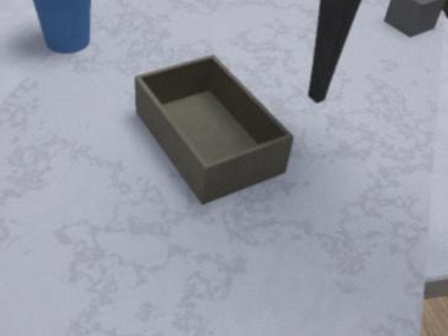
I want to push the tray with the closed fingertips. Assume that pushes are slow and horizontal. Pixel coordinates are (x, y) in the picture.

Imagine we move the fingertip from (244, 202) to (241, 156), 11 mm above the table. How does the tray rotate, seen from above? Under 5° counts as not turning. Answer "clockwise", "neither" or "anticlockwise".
anticlockwise
